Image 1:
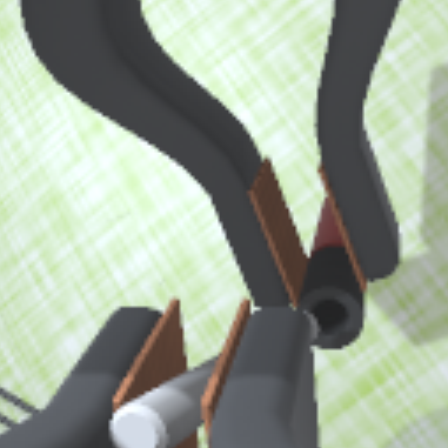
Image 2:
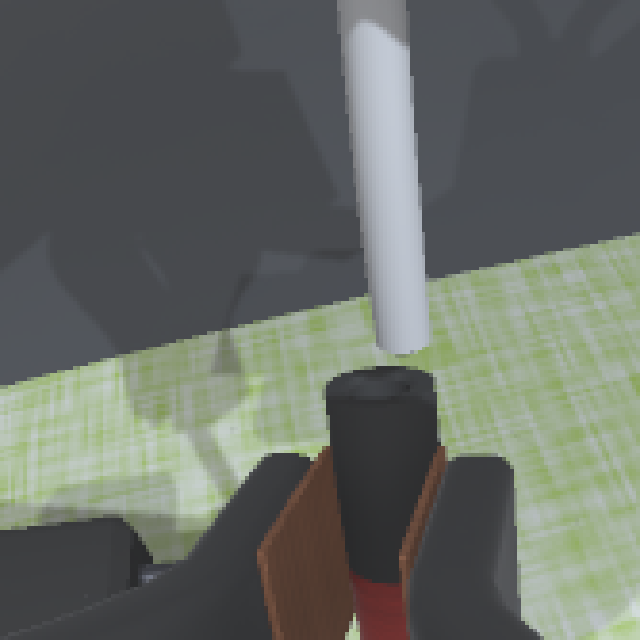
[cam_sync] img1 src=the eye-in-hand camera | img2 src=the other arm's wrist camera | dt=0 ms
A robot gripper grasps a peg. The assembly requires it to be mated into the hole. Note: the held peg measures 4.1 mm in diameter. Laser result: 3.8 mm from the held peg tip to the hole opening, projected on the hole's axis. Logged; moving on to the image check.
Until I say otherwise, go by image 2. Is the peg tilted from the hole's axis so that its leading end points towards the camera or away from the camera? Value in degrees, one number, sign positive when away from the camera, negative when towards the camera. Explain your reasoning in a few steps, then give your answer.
If it were straight, the peg would be seen about 72° from end-on
It's seen about 54° from end-on
Its back end leans 72 - 54 = 18° towards the camera, so its leading end points away from the camera
Final answer: 18
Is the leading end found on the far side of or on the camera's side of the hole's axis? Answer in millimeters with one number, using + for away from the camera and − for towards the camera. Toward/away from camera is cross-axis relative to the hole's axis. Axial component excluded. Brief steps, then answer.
Image 2: leading end at (404, 343), hole at (379, 384)
Image 1: leading end at (302, 327), hole at (329, 319)
Let g be the gap along the axis, d the offset away from image 2's camera, and s the offset to the right in image 2
s ≈ 2.1 mm
In image 2 it looks 2.8 mm out along the axis: 0.94 g + 0.35 d - 0.01 s = 2.8
In image 1 it looks -3.0 mm across the axis (right is positive): 0.65 d - 0.76 s = -3.0
Solving: g = 3.8 mm, d = -2.2 mm
Final answer: -2.2
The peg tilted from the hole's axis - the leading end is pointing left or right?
right
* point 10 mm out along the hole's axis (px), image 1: (323, 356)
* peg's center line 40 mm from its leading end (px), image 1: (178, 408)
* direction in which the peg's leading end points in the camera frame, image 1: [0.10, 0.03, 0.99]
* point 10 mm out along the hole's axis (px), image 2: (368, 256)
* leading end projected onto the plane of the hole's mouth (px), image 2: (408, 392)
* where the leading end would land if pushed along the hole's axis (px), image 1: (305, 313)
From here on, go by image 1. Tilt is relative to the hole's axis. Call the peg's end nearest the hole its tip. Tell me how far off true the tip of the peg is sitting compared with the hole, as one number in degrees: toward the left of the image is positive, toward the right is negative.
-11°
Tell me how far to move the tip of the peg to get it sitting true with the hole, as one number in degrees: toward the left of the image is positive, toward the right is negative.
11°
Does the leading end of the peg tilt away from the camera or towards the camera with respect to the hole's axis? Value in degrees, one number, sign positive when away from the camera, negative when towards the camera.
15
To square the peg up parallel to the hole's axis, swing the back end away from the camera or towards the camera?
away
